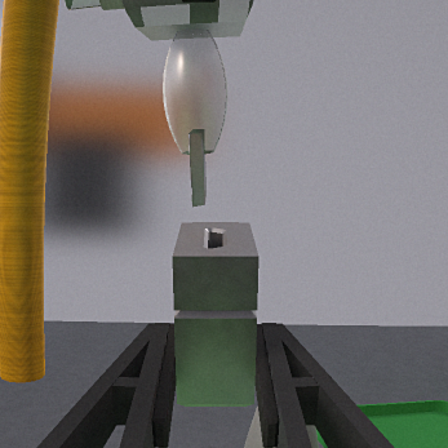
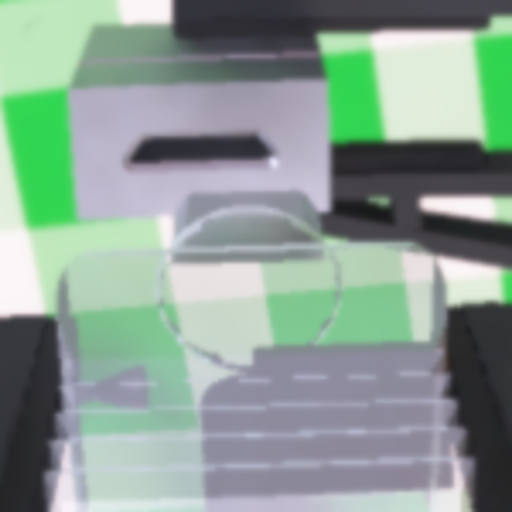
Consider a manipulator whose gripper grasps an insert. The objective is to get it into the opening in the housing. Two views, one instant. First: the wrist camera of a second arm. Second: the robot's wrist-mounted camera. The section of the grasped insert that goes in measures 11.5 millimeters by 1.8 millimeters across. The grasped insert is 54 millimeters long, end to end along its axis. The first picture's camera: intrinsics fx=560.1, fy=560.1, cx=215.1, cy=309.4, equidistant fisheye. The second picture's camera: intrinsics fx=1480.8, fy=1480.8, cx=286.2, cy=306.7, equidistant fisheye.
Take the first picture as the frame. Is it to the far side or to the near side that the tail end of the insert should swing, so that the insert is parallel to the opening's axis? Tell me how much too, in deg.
0°
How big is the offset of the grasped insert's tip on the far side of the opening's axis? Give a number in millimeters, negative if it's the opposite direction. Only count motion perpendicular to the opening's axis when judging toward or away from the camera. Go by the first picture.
-4
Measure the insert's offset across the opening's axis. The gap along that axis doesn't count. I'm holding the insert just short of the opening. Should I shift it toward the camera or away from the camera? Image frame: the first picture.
I should shift it away from the camera.
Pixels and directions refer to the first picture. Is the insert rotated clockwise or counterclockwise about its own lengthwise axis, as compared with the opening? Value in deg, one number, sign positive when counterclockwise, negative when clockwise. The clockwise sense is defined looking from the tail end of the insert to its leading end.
0
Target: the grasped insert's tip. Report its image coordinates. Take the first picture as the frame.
(200, 199)
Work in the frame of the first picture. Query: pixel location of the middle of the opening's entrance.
(215, 237)
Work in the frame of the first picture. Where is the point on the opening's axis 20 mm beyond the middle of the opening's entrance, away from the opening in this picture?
(215, 105)
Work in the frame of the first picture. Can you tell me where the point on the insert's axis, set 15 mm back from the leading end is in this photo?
(195, 94)
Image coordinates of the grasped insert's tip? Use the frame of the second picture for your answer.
(245, 201)
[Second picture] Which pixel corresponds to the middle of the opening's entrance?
(200, 150)
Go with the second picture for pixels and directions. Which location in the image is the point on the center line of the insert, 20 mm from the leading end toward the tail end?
(250, 313)
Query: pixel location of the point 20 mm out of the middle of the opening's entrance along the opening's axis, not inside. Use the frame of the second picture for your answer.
(194, 239)
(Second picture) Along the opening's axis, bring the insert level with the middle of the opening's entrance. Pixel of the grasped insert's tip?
(244, 174)
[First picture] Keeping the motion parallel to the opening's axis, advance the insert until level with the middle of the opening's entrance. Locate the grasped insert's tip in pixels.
(200, 243)
